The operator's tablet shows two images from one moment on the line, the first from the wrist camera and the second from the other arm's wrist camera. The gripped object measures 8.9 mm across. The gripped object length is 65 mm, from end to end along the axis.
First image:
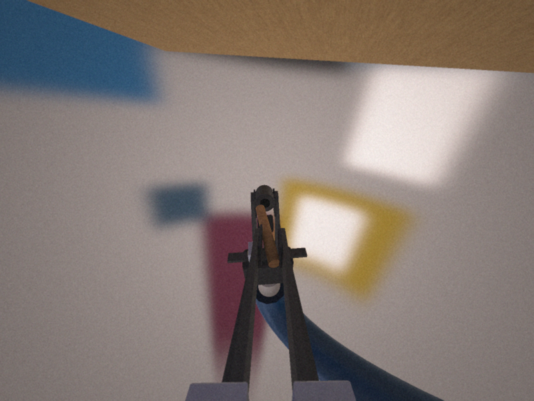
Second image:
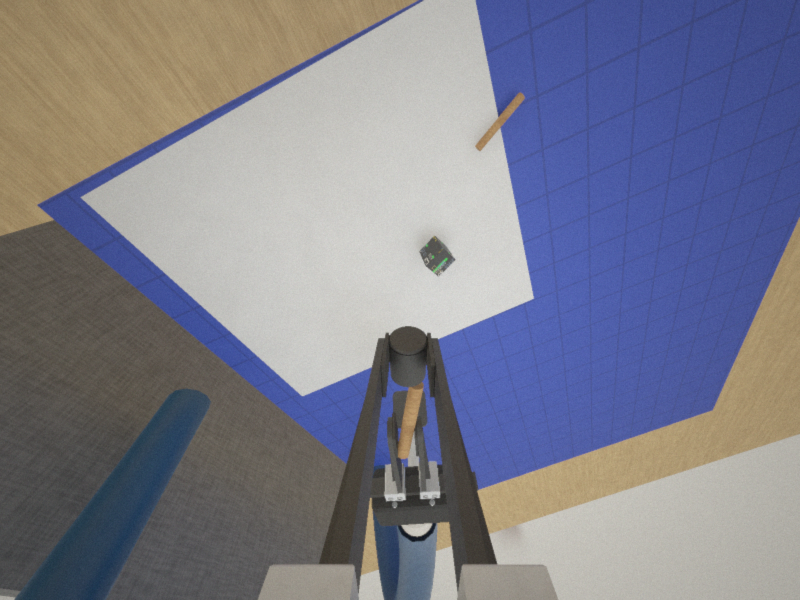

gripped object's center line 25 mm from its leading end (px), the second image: [410, 413]
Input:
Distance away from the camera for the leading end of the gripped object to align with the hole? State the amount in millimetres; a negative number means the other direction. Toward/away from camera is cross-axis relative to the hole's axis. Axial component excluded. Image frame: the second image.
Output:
0
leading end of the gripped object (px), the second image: [416, 384]
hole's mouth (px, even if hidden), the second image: [408, 372]
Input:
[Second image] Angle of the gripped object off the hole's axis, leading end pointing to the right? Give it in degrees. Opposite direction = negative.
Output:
8
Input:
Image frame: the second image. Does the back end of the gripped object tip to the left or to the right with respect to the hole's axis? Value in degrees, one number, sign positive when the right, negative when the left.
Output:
-8
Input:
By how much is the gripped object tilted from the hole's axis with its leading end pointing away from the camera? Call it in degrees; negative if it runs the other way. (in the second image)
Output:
9
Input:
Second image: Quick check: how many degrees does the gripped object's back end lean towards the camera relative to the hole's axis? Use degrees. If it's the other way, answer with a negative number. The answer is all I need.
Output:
9
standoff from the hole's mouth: 11 mm
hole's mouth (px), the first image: [265, 203]
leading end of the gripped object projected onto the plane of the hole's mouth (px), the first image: [260, 203]
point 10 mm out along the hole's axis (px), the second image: [408, 383]
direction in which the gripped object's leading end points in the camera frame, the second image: [0.14, -0.90, -0.42]
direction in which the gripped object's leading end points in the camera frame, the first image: [-0.21, -0.55, 0.81]
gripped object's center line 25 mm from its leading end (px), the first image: [264, 225]
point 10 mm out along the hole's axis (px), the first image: [265, 207]
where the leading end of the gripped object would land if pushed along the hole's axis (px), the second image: [416, 372]
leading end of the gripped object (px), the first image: [260, 208]
